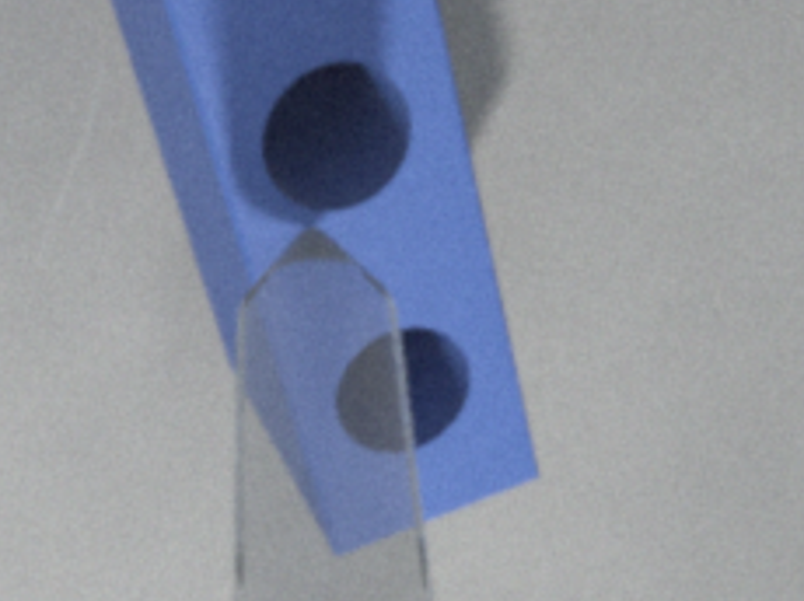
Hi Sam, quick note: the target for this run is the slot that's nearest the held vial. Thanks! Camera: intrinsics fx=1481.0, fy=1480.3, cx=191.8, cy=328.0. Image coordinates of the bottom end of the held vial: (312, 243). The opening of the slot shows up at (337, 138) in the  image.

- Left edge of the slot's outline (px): (262, 143)
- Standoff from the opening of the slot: 5 mm
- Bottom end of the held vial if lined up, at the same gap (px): (347, 148)
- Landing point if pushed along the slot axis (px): (303, 231)
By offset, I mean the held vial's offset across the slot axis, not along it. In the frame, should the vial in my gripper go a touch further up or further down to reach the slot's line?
up
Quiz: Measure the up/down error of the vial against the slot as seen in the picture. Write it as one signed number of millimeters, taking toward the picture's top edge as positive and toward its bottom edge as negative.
-14 mm
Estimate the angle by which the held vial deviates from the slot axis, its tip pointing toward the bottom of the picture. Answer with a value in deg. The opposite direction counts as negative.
-12
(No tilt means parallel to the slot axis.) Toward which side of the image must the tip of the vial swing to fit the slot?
Left
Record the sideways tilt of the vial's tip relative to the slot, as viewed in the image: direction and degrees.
Right, 15°
